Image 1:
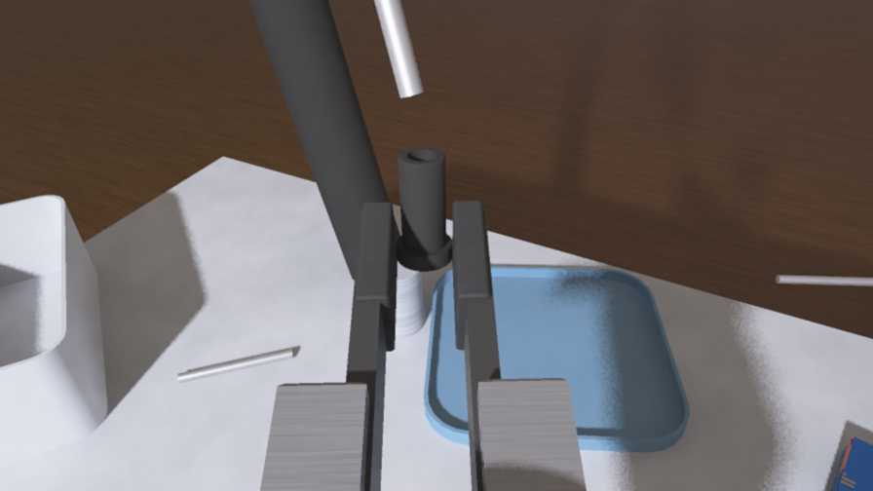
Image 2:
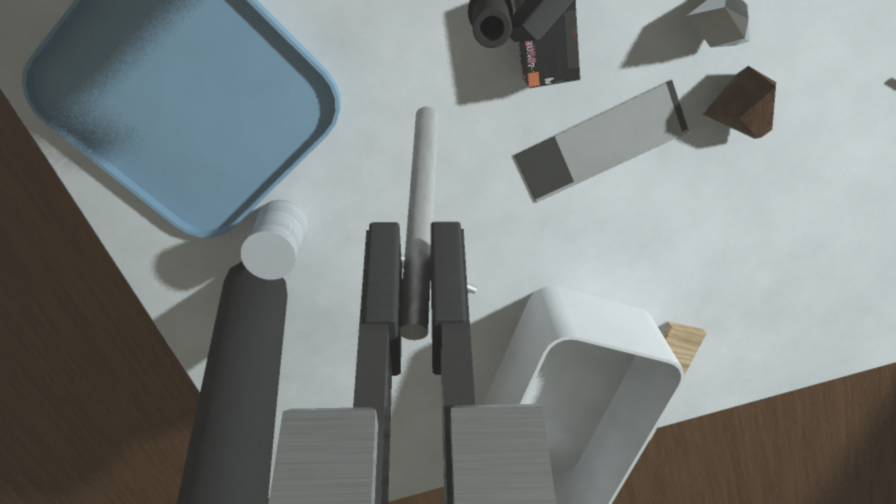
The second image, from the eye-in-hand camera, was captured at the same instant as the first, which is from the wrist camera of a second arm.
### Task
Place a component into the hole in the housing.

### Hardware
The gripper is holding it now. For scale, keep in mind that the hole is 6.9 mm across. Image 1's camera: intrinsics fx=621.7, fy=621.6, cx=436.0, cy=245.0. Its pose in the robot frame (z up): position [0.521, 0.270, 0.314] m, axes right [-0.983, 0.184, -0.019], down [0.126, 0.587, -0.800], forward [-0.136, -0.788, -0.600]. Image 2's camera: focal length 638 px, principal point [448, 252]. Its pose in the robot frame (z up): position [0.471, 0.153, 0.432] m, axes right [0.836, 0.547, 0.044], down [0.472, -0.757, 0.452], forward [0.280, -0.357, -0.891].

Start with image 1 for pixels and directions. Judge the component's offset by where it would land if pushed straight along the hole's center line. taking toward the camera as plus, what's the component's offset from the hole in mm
-30.1 mm
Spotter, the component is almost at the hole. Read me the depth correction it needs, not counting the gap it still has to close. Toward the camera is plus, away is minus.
+30.1 mm
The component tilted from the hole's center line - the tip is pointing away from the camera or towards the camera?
towards
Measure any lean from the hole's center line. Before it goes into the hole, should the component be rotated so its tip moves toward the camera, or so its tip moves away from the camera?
It should be rotated so its tip moves away from the camera.
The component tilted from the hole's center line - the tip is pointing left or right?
right
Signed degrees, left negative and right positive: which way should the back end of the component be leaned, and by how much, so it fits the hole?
+13.0°
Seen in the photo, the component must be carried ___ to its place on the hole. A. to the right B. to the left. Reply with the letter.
A
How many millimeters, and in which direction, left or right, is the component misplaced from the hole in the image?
1.9 mm, left
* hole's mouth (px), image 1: [421, 155]
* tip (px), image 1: [412, 94]
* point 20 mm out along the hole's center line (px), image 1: [419, 68]
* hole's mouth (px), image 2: [492, 28]
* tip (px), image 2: [426, 115]
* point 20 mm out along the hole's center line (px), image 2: [494, 45]
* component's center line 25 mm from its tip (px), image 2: [423, 173]
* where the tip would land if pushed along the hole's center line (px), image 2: [427, 109]
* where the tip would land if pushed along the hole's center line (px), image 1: [412, 112]
